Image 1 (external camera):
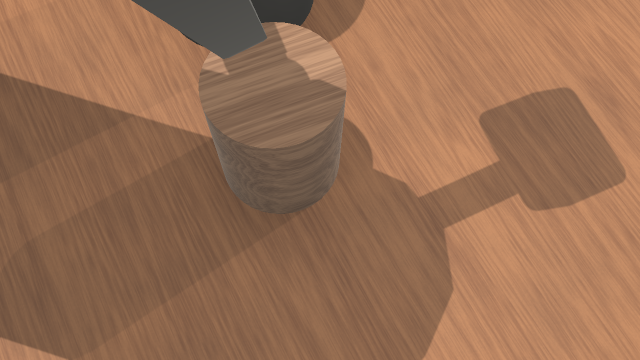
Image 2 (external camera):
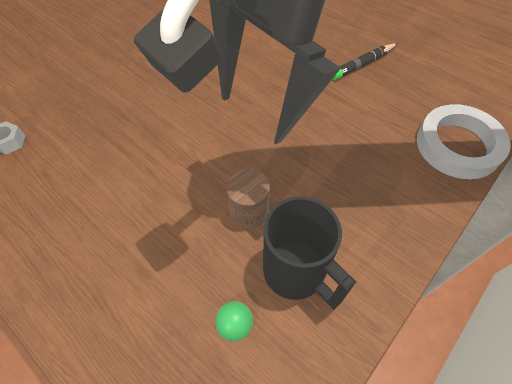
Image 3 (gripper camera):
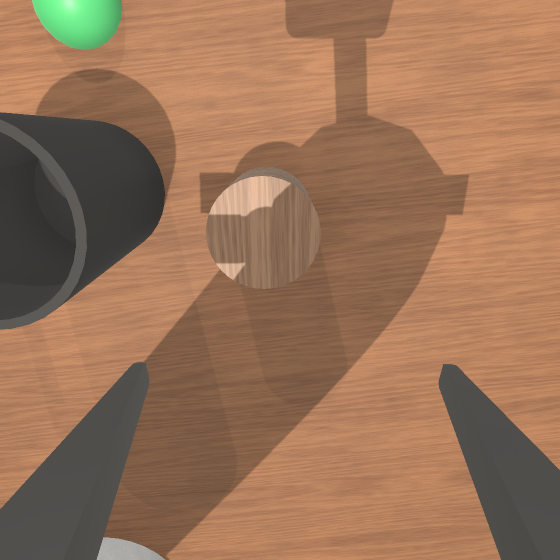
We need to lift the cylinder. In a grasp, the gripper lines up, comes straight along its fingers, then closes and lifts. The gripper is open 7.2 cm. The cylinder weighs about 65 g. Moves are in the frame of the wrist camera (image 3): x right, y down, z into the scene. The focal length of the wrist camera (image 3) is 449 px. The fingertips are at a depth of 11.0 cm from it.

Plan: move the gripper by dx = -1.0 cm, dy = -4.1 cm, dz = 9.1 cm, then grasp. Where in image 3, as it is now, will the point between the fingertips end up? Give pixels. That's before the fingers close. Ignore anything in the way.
(265, 239)

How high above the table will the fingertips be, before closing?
4.8 cm

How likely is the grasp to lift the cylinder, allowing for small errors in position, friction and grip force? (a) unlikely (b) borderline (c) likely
c

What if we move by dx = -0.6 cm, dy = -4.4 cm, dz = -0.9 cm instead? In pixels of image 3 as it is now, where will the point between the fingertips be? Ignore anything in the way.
(269, 187)

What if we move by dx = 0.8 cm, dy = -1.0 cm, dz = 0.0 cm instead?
(325, 330)

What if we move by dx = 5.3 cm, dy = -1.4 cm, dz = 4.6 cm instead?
(443, 305)
